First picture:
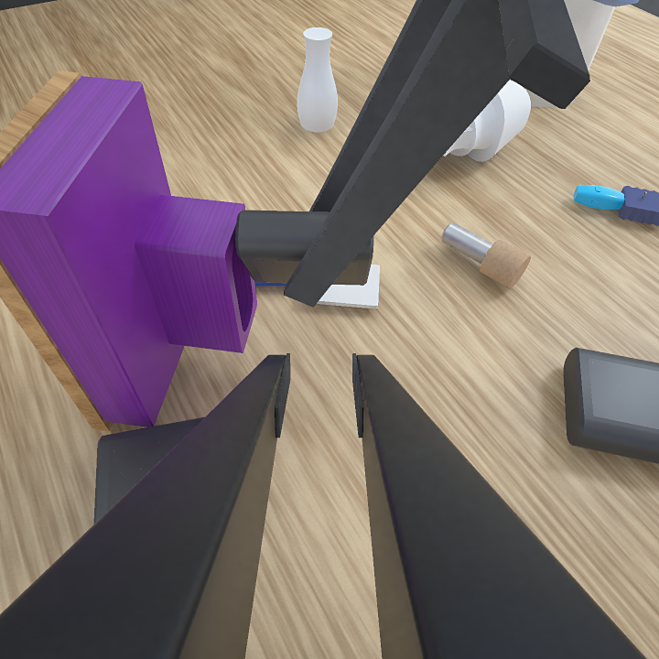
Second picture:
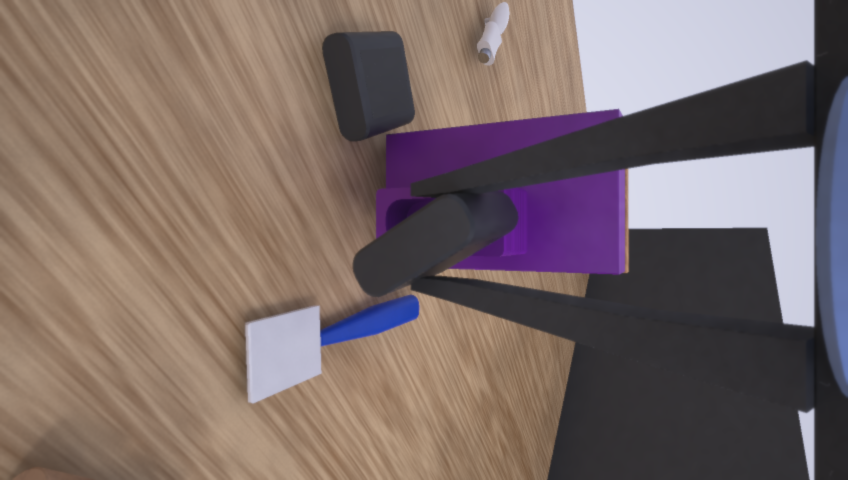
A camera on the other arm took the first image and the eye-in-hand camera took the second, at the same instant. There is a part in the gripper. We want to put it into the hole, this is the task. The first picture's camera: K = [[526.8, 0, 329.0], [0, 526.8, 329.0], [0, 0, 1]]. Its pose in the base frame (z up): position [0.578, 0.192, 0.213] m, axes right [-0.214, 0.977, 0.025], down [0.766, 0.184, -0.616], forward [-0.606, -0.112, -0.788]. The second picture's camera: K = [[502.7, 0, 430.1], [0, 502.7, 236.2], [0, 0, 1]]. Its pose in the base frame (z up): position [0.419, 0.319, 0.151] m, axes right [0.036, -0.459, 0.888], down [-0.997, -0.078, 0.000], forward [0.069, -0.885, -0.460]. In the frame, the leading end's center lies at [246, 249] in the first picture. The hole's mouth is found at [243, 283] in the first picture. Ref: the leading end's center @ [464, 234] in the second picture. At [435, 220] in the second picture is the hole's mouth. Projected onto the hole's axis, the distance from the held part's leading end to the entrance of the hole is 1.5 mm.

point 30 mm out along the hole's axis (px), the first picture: [316, 292]
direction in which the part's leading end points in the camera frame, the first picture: [-1.00, -0.03, 0.02]
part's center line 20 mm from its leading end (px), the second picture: [444, 239]
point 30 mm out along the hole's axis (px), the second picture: [399, 218]
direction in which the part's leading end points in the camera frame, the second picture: [0.44, -0.10, 0.89]
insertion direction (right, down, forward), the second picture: [0.46, 0.00, 0.89]
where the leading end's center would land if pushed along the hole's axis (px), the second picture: [466, 234]
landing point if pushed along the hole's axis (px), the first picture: [243, 248]
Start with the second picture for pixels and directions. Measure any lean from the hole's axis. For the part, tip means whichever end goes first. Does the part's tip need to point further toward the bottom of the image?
Yes
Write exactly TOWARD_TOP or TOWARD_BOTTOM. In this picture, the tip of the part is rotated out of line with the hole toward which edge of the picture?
TOWARD_TOP
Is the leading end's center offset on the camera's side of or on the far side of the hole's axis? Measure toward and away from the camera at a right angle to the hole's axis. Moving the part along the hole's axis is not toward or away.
camera's side
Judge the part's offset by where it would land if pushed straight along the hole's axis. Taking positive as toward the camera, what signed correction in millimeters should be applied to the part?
-14.3 mm
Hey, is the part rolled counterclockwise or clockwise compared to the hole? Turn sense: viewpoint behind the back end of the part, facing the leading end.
counterclockwise
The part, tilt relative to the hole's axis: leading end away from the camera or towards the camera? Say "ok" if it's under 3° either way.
ok
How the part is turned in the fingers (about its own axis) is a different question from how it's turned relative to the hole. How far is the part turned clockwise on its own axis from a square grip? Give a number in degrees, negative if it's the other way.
-29
